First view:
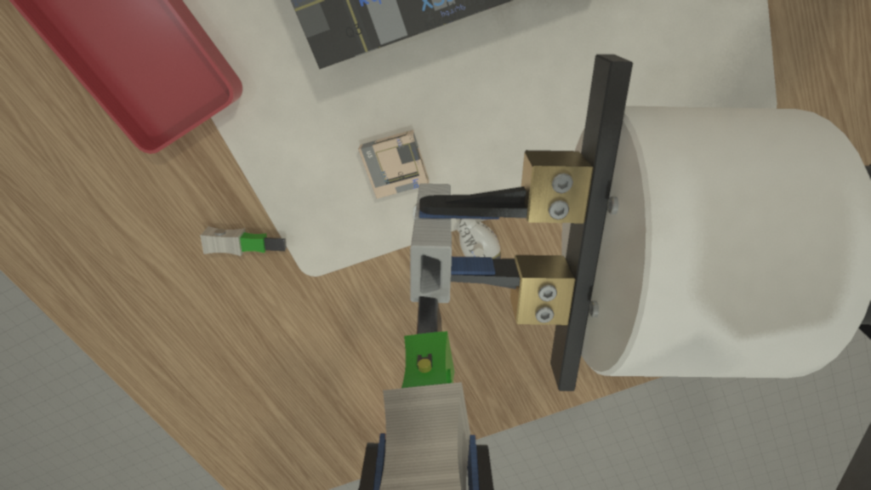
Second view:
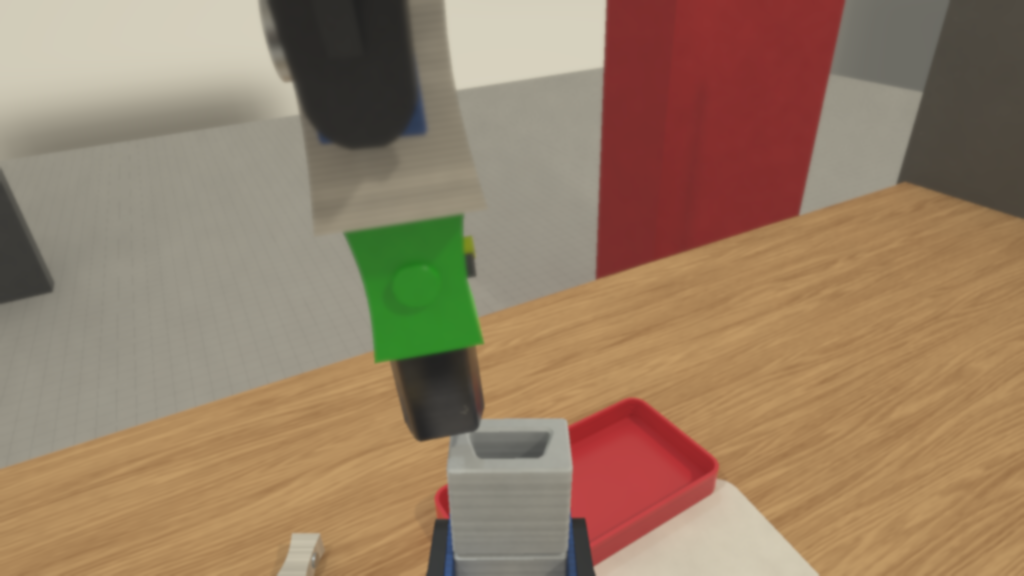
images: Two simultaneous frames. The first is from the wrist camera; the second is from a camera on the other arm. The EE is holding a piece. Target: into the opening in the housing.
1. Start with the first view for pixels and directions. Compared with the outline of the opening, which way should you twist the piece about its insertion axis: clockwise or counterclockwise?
Twist it clockwise.
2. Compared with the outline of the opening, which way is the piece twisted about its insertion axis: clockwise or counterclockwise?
It's twisted counterclockwise.
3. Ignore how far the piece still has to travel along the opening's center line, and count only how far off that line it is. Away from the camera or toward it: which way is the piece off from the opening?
away
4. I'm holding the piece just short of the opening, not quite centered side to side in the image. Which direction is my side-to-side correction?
Leftward.
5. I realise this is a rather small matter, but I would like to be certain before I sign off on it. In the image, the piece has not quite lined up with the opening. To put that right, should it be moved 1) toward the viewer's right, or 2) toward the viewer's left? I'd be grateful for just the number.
2
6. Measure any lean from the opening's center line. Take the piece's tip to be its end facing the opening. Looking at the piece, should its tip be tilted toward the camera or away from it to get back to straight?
away
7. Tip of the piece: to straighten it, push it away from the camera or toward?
Away
